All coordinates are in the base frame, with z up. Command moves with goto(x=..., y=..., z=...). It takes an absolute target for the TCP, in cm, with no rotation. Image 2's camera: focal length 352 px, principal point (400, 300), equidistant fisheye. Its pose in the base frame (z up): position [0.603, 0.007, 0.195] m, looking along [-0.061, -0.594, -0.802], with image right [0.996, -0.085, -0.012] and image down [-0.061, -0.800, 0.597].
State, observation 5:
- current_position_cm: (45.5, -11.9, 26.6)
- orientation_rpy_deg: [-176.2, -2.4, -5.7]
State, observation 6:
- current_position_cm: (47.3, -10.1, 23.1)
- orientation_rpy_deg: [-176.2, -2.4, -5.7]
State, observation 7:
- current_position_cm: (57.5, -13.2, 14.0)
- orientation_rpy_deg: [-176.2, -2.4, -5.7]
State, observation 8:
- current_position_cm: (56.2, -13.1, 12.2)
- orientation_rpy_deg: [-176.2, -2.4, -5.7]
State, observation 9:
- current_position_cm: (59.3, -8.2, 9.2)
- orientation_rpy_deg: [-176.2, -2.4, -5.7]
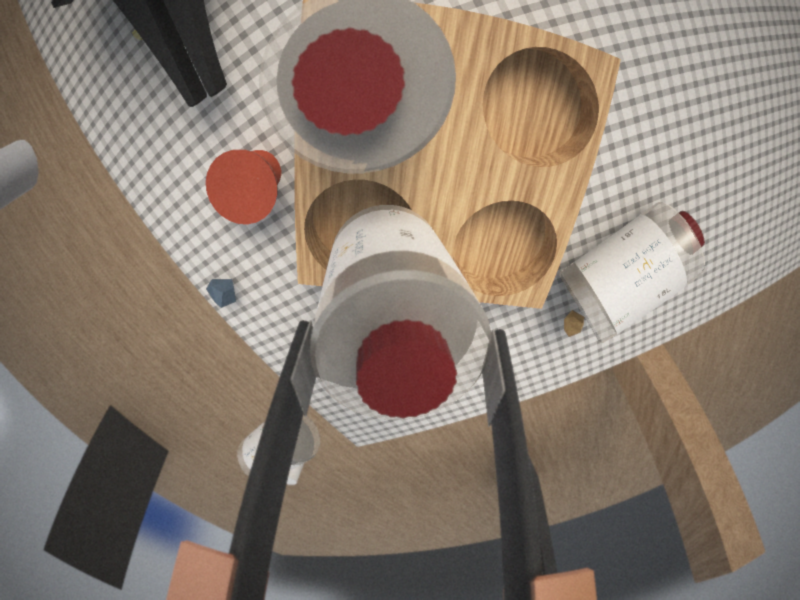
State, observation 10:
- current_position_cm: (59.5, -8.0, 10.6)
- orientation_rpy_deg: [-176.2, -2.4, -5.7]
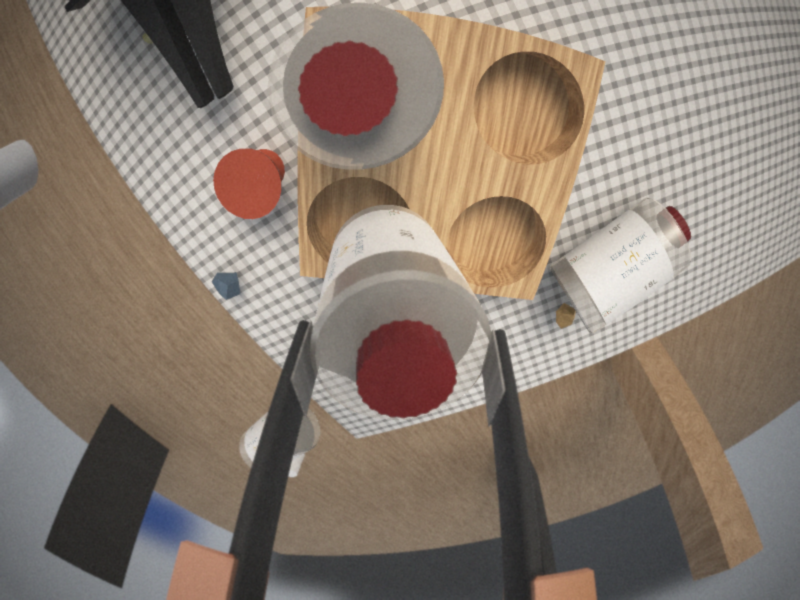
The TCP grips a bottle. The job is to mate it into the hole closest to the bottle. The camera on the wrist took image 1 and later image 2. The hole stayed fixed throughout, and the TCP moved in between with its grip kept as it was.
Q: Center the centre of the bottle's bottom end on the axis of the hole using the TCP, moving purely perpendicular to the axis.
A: goto(x=57.8, y=-7.1, z=10.6)

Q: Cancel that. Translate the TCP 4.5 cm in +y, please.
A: goto(x=59.5, y=-3.5, z=10.6)

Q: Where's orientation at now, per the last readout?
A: [-176.2, -2.4, -5.7]

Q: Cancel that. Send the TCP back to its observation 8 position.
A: goto(x=56.2, y=-13.1, z=12.2)
